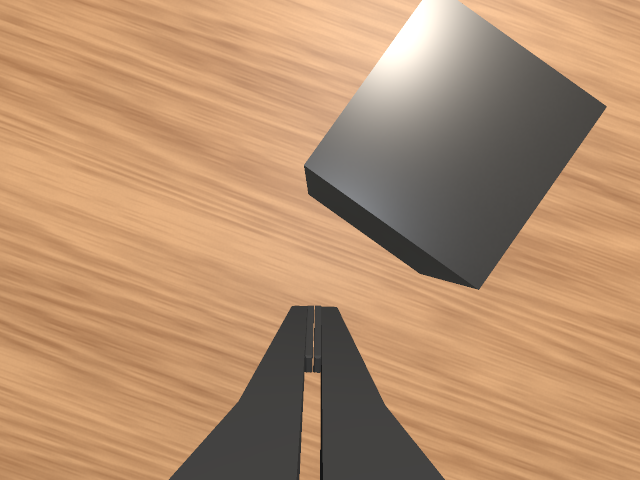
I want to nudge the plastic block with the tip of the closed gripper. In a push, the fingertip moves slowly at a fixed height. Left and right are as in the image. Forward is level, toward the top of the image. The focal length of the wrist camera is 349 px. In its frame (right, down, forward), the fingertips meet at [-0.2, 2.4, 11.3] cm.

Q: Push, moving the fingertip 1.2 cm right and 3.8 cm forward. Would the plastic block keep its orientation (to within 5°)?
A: No
